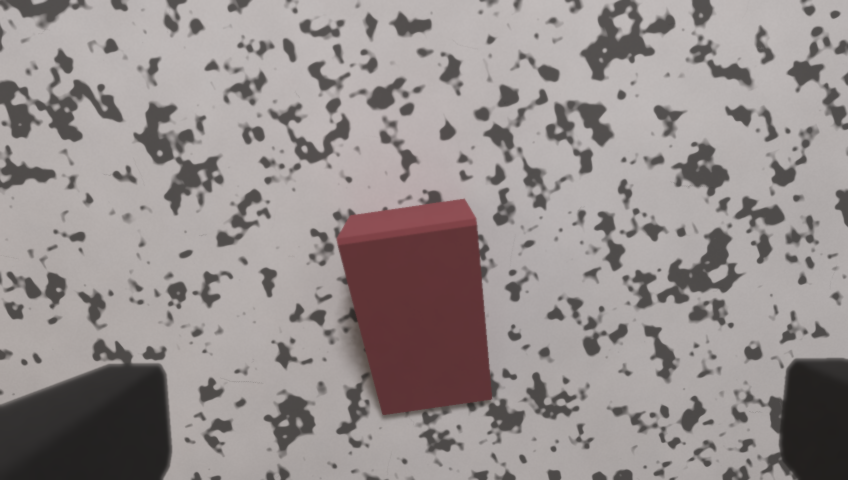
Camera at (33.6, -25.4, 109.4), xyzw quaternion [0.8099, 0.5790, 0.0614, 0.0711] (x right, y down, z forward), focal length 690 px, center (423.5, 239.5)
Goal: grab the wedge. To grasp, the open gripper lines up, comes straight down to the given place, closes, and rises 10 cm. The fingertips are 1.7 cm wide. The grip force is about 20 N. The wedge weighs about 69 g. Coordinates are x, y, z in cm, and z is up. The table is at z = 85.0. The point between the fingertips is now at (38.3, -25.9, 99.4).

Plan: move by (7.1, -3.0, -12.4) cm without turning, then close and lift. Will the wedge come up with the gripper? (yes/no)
no
